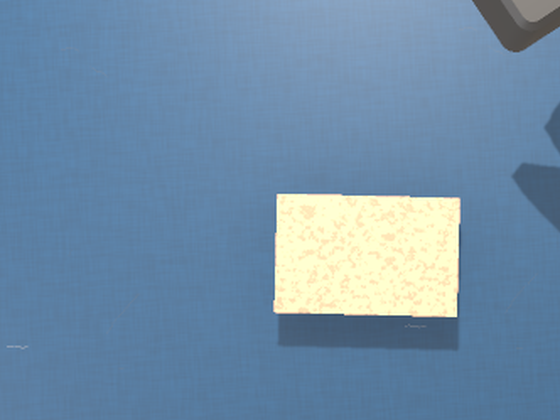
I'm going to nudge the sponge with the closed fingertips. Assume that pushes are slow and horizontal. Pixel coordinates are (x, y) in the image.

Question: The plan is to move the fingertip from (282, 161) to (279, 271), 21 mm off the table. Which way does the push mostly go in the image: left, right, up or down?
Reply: down

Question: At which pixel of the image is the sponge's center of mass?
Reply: (367, 253)

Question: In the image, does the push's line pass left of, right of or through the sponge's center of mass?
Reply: Left of it

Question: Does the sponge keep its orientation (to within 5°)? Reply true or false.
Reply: false
